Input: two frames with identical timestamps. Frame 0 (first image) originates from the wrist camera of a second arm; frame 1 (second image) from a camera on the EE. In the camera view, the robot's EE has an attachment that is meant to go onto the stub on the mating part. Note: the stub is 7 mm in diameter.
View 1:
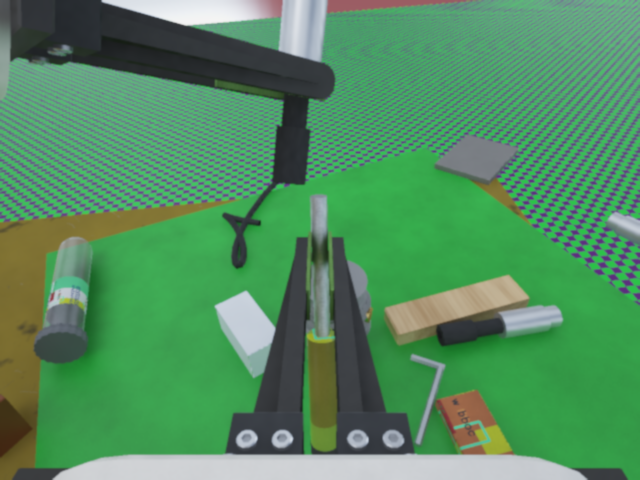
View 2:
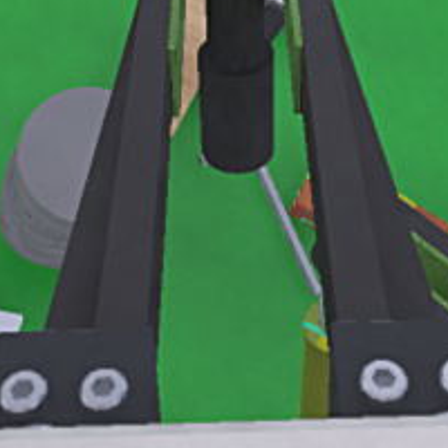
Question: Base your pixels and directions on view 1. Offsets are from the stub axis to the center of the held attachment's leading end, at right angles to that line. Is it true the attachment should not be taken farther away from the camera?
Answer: Yes

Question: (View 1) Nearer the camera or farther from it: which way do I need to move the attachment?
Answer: Nearer the camera.

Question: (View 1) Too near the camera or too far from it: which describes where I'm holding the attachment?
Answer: Too far from it.

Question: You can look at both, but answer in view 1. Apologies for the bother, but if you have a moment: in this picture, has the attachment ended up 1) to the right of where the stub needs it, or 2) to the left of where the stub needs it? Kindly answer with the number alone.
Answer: 2

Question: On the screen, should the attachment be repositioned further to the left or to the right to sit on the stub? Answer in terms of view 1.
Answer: It should be repositioned further to the right.

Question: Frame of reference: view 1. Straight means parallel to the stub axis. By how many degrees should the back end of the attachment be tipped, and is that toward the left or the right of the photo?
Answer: 8°, toward the left.

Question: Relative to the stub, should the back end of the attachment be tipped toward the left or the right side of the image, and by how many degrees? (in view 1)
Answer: Toward the left side, 8 degrees

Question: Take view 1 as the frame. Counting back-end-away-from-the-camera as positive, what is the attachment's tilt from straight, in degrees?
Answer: 6 degrees
